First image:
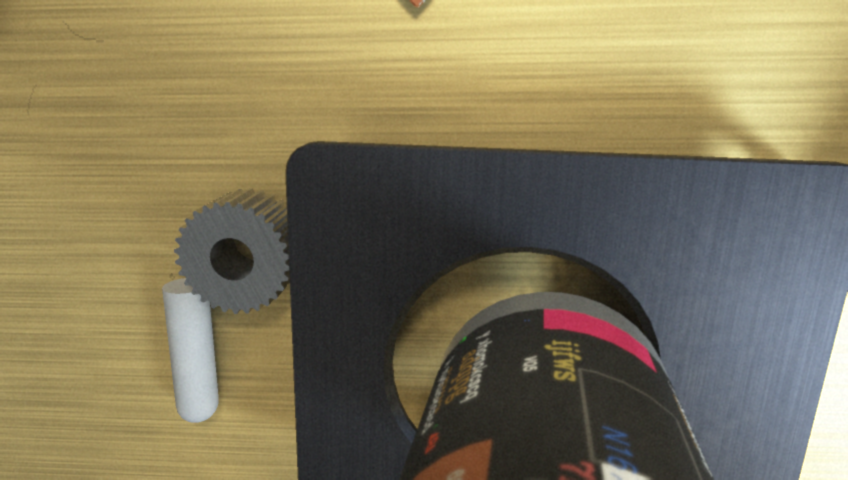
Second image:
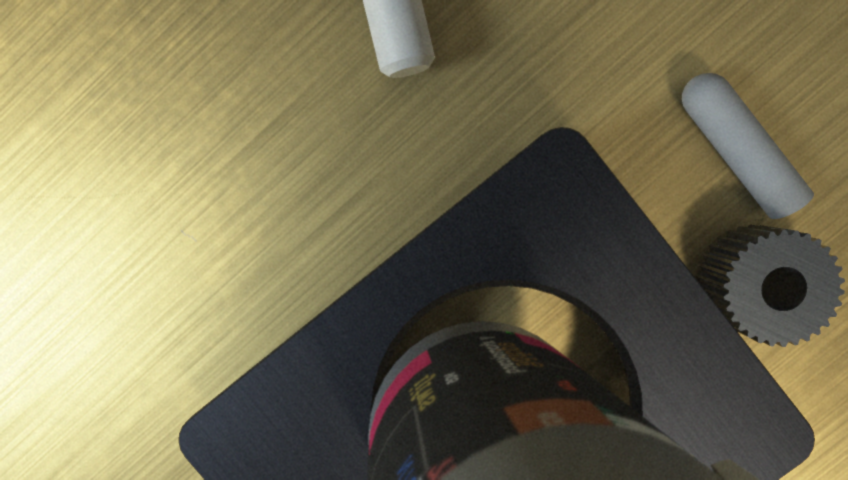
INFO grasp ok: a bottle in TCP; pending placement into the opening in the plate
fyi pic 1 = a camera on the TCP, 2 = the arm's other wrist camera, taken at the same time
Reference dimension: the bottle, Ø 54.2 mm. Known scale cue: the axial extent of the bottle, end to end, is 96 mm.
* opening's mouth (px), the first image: (519, 377)
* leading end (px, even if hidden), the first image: (549, 394)
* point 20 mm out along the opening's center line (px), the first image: (527, 426)
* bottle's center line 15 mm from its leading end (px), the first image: (550, 430)
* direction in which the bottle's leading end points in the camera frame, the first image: [0.19, -0.24, 0.95]
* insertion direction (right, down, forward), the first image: [0.07, -0.28, 0.96]
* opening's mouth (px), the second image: (505, 413)
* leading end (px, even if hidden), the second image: (479, 429)
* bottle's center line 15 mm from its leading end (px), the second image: (492, 455)
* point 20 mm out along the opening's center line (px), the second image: (516, 451)
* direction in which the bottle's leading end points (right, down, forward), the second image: [-0.09, -0.04, 1.00]
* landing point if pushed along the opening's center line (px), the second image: (478, 423)
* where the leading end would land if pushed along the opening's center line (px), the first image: (547, 387)
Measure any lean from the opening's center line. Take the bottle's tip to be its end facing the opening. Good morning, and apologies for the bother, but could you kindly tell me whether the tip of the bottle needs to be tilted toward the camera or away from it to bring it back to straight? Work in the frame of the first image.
Toward
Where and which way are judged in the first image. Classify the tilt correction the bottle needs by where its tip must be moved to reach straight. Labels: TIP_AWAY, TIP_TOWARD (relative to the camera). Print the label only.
TIP_TOWARD
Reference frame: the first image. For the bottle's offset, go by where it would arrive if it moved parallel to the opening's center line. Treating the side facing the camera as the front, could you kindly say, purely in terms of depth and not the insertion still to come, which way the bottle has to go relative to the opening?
Toward the front
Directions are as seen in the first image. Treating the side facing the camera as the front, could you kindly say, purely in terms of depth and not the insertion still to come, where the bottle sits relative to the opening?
Behind it
